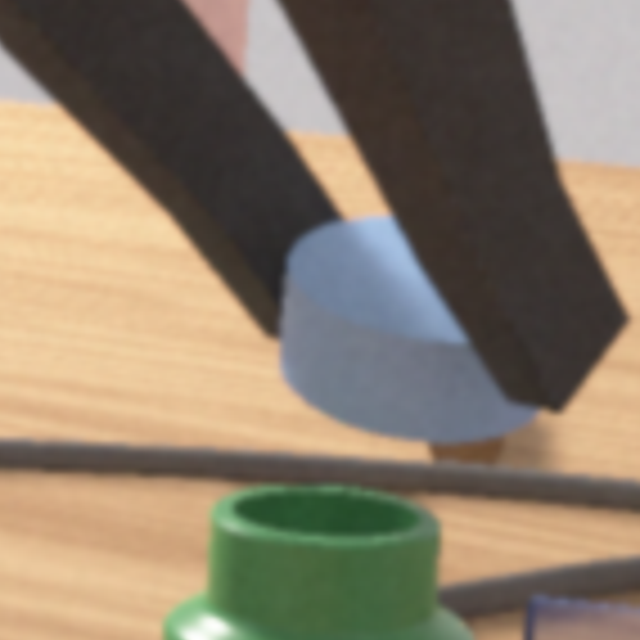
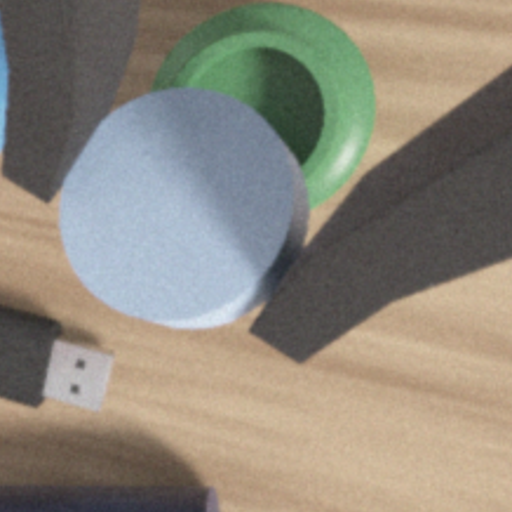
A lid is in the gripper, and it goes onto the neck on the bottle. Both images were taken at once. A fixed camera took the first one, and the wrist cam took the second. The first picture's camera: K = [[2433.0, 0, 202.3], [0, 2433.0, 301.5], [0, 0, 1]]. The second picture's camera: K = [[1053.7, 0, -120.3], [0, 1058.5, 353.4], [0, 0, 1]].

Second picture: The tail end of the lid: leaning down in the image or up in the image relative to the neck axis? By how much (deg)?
16° up
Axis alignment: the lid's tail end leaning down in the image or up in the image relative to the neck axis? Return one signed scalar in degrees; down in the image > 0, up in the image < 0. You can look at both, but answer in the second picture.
-16
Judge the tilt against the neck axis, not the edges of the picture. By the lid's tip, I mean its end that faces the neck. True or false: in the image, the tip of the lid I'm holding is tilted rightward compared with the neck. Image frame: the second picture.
True
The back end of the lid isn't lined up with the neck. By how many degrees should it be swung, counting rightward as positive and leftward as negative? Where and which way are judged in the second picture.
+8°
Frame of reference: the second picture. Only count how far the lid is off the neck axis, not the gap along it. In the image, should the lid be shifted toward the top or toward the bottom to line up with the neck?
Toward the top
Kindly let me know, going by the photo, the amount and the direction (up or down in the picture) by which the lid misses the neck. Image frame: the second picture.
Down, 12 mm
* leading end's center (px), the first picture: (412, 375)
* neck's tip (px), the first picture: (326, 513)
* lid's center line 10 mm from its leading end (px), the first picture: (424, 290)
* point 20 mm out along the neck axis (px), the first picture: (337, 319)
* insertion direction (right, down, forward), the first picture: [-0.05, 0.98, 0.17]
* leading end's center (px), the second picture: (194, 220)
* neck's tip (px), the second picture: (248, 119)
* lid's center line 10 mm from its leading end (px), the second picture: (173, 206)
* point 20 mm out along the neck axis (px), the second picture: (233, 124)
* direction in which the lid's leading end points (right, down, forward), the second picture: [0.51, 0.06, 0.86]
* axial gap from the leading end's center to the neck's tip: 13 mm
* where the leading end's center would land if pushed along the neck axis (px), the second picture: (206, 209)
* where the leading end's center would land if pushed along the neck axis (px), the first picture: (404, 493)
